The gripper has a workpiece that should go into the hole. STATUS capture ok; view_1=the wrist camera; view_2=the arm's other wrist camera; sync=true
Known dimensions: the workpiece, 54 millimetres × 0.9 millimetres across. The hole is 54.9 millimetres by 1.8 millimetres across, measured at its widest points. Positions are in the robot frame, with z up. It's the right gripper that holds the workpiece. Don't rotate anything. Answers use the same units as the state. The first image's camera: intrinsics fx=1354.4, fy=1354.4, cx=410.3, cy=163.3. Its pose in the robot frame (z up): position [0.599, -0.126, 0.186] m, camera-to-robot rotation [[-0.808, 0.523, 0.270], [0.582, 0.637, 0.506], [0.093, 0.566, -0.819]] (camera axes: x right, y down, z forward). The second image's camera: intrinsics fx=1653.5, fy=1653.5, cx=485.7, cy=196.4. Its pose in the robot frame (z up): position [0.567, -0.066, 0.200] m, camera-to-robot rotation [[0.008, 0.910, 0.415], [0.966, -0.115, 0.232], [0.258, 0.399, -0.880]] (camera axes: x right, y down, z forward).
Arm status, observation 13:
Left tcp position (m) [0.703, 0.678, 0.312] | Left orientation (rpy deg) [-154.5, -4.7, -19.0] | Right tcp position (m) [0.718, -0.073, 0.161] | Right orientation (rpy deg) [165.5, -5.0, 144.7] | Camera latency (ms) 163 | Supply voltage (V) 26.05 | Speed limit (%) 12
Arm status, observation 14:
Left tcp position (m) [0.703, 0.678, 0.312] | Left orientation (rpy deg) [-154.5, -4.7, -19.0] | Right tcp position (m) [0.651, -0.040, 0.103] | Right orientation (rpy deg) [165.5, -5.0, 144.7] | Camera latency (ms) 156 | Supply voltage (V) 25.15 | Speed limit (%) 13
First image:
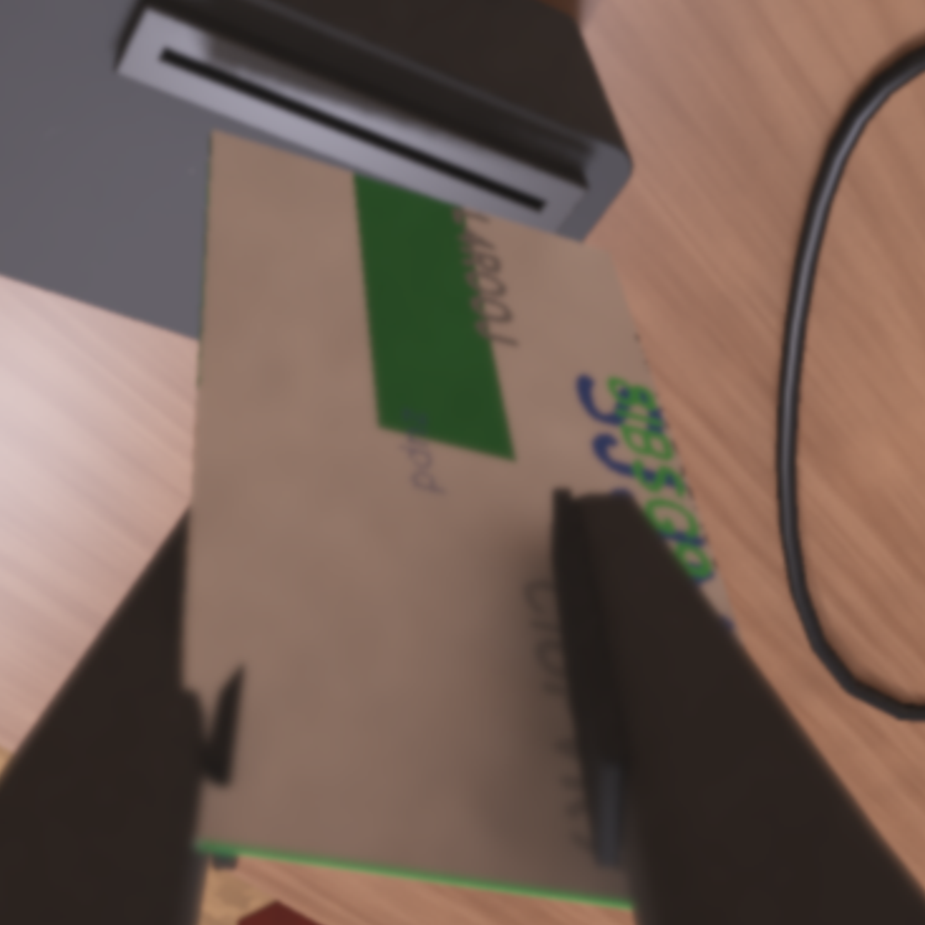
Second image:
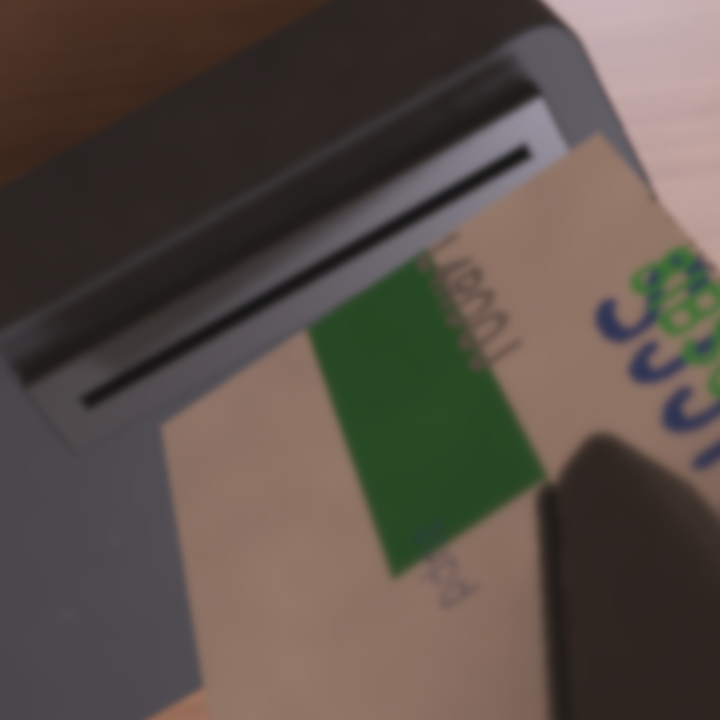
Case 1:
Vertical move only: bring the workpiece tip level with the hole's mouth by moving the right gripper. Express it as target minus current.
[0.000, 0.000, -0.009]
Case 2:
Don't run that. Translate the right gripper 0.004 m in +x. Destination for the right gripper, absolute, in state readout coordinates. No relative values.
[0.655, -0.040, 0.103]
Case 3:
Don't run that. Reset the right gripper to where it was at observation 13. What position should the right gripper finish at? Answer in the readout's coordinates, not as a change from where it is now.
[0.718, -0.073, 0.161]
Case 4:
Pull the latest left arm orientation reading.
[-154.5, -4.7, -19.0]
